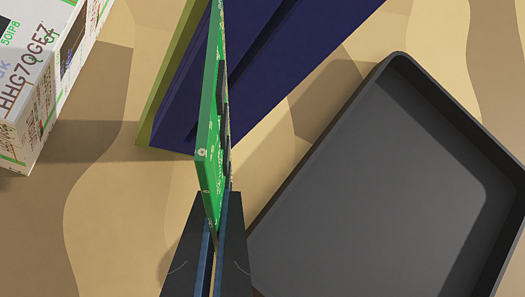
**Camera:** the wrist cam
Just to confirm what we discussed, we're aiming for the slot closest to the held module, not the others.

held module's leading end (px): [226, 129]
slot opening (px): [228, 86]
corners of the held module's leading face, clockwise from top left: [213, 4], [223, 5], [233, 191], [228, 191]
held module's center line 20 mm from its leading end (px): [220, 202]
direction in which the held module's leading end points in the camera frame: [0.05, -0.90, 0.43]
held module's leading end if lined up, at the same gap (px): [222, 123]
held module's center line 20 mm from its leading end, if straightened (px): [216, 204]
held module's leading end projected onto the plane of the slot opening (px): [231, 92]

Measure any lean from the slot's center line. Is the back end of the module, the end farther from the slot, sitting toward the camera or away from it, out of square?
Toward the camera

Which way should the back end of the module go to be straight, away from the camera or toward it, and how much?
Away from the camera, 5 degrees.

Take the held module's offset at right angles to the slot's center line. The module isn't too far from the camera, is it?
Yes, it is.

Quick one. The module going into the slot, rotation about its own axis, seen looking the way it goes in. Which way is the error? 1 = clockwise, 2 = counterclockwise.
2

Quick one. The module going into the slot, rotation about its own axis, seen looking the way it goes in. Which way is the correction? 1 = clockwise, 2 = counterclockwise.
1

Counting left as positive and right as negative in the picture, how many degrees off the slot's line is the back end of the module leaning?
-3°

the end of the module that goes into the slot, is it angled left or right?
left
